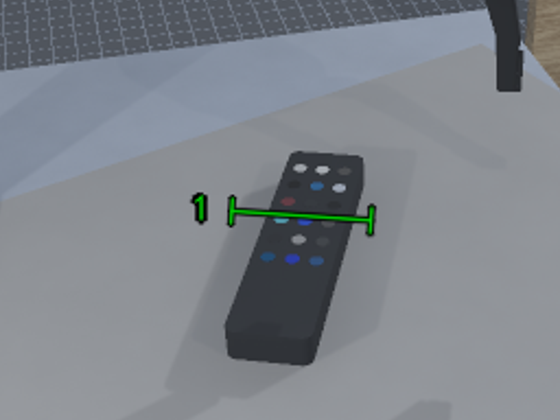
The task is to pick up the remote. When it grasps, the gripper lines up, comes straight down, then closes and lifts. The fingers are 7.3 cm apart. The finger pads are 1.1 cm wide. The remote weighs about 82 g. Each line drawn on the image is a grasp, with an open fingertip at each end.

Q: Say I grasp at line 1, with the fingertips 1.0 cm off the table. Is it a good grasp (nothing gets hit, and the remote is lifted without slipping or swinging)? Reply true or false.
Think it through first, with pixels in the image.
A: Open fingertips: (231, 211) and (370, 220)
Way in: clear.
The fingers overlap it by 0.7 cm from their tips.
Width at the pads: 4.0 cm
Once gripped, the pads press on it head-on.
Weight: about 82 g
Center of mass: (301, 248), 2.7 cm horizontally from the middle of where it's gripped
The pads can hold that.
Answer: true
